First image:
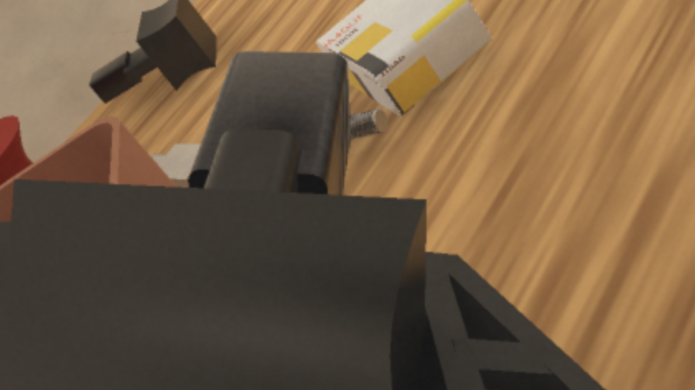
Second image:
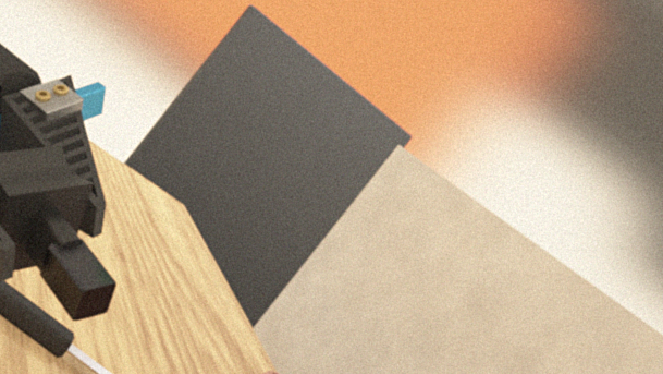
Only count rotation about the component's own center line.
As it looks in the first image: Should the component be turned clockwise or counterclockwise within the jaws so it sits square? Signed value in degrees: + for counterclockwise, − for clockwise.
-9
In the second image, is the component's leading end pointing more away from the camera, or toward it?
Toward
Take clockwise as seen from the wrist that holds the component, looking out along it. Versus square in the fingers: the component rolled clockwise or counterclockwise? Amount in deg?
9 deg counterclockwise
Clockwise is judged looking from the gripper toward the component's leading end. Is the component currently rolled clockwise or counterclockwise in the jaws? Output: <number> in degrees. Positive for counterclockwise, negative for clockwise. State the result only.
9
